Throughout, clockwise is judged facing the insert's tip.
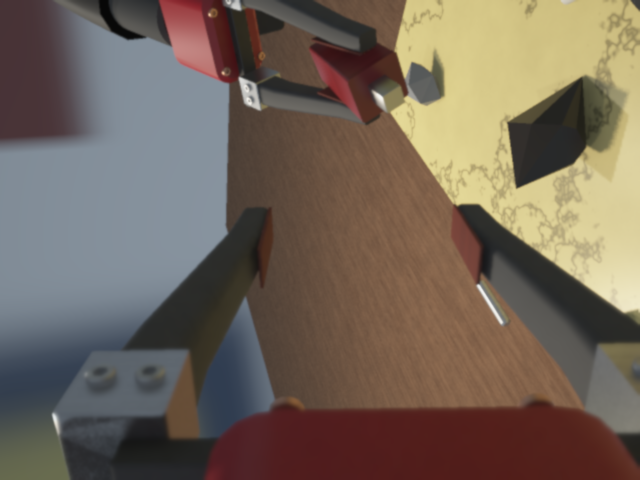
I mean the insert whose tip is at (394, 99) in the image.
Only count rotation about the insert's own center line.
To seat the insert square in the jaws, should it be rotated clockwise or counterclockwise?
Clockwise
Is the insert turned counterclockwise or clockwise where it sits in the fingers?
Counterclockwise
